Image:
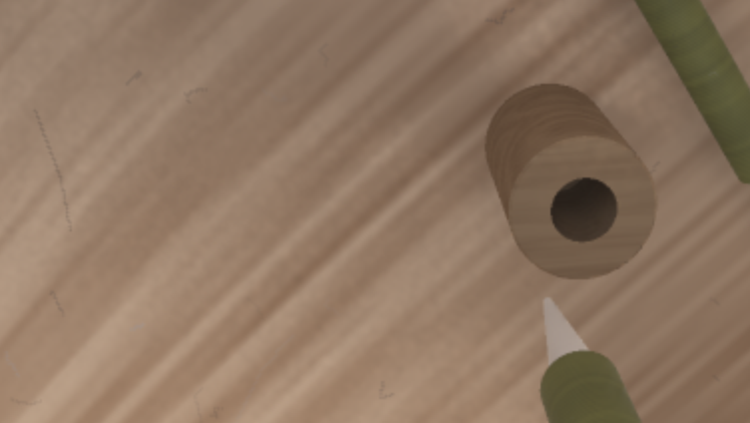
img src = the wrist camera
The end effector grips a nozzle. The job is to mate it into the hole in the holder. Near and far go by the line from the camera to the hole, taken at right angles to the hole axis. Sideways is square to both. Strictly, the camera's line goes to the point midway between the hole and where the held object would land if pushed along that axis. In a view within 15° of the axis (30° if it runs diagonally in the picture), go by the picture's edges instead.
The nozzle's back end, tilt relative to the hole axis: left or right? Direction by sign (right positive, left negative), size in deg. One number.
0.0
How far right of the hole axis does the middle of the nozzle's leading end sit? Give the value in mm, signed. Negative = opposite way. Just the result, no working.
-9.0
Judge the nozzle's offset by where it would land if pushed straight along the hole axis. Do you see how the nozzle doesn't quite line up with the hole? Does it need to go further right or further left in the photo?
It needs to go further right.
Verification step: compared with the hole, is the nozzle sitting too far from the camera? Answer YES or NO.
YES
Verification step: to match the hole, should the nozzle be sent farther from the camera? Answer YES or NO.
NO
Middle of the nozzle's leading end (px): (547, 301)
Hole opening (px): (584, 210)
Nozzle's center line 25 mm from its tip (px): (583, 394)
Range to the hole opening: 14.7 cm
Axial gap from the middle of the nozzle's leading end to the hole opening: 8.8 mm
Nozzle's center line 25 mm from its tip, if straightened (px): (583, 394)
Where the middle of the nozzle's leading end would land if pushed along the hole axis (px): (537, 276)
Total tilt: 0.0°
